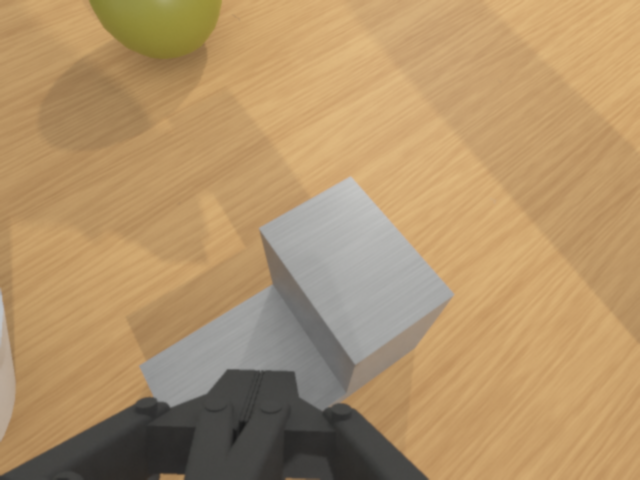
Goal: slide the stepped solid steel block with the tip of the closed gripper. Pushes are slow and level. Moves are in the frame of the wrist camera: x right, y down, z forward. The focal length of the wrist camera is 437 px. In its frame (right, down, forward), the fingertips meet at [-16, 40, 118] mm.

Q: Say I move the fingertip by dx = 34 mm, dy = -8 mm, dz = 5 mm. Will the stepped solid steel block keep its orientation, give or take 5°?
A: No

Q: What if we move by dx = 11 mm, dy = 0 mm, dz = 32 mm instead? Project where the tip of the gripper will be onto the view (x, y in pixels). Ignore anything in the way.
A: [304, 357]

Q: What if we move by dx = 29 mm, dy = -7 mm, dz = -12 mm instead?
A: [373, 375]

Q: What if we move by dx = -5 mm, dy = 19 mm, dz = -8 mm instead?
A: [236, 475]
